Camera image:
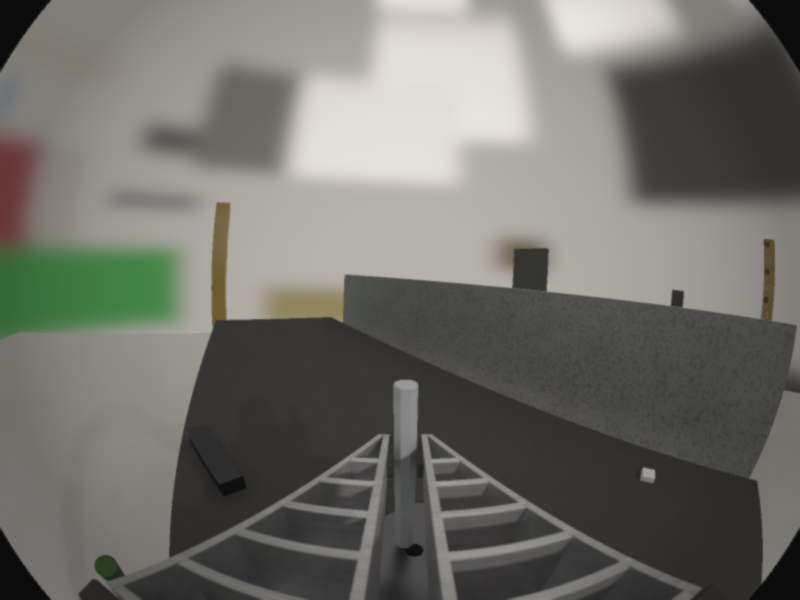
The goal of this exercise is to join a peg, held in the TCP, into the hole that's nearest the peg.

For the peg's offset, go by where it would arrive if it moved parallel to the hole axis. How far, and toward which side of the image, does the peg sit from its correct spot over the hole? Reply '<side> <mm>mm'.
left 4.4mm
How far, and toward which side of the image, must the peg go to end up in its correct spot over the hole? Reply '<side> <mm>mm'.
right 4.4mm
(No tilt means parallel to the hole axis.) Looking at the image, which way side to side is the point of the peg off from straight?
Right
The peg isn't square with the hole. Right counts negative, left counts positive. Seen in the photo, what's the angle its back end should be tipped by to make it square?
-3°
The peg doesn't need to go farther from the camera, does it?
No, it doesn't.
